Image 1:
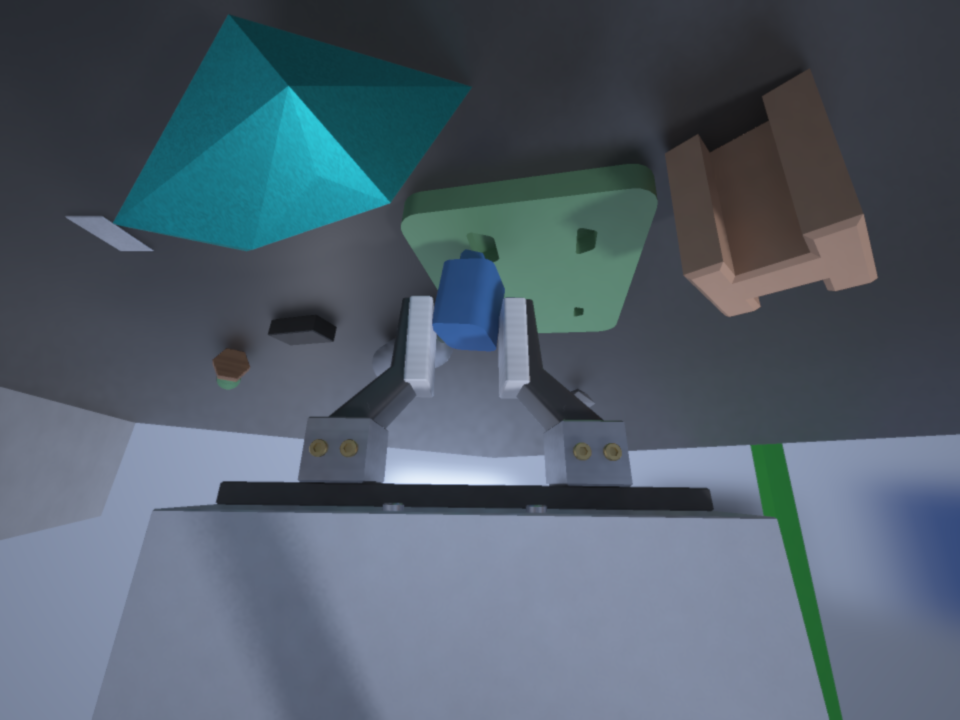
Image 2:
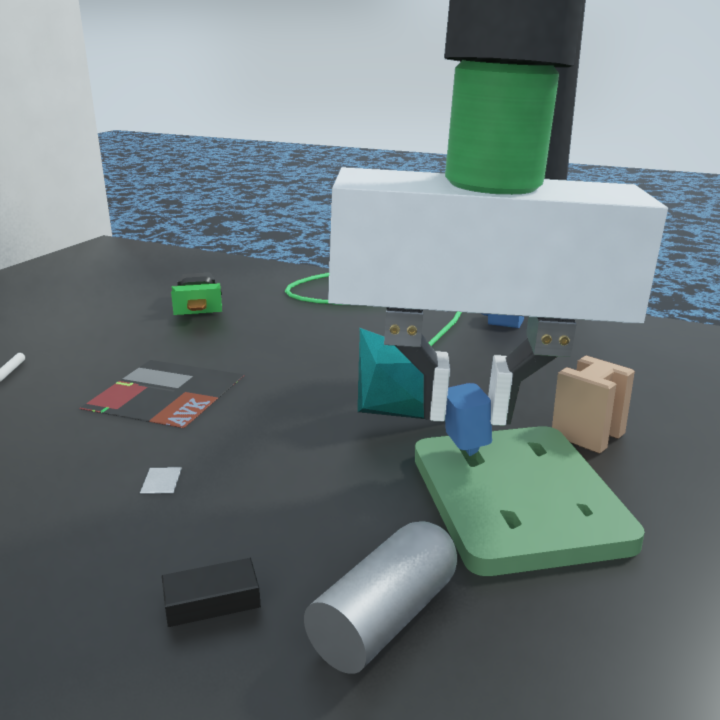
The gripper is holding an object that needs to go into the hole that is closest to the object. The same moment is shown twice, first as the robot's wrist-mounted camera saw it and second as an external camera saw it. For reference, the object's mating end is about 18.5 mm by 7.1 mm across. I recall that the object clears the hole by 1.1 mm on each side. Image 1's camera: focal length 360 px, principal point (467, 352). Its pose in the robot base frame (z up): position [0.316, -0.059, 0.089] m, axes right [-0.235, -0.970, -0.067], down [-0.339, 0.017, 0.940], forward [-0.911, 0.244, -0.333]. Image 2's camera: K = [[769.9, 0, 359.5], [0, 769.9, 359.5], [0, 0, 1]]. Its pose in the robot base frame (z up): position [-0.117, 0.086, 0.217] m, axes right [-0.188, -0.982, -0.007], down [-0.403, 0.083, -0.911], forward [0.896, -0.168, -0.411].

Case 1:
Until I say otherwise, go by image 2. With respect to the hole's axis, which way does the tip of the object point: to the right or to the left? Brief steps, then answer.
Tip at (469, 447)
20 mm back along its center line: (467, 413)
If it were straight, that would be at (471, 412)
The difference has a component of 3.9 px to the left
At about 2.02 px/mm, that's 3.9 / 2.02 = 1.9 mm
Its tail end leans asin(1.9 / 20) = 5° that way, so its tip points to the right
=> Right
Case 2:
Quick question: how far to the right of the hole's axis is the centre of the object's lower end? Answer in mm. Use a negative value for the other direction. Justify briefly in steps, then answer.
Tip at (469, 447), hole at (472, 455)
Gap along the axis ≈ 5.1 mm
Pushed straight in, it lands at (468, 455)
Its miss has a component of 3.7 px to the left
Scale that way ≈ 1.97 px/mm
Offset = 3.7 / 1.97 = 1.9 mm
=> -1.9
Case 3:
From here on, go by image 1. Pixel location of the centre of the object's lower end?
(478, 261)
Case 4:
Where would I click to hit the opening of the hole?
(484, 250)
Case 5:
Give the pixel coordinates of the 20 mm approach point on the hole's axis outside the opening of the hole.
(481, 298)
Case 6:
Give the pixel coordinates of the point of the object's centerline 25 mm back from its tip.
(467, 324)
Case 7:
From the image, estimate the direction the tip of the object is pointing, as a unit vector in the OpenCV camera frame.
[0.17, -0.94, 0.31]
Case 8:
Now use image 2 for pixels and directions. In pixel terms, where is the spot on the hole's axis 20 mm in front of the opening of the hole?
(474, 421)
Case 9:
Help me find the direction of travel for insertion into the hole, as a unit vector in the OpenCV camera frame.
[0.01, 0.91, 0.41]
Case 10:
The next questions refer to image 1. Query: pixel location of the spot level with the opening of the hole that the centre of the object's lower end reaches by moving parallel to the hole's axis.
(479, 249)
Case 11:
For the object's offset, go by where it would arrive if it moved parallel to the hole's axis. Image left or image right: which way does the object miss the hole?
Image left
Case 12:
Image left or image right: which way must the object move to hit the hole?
Image right
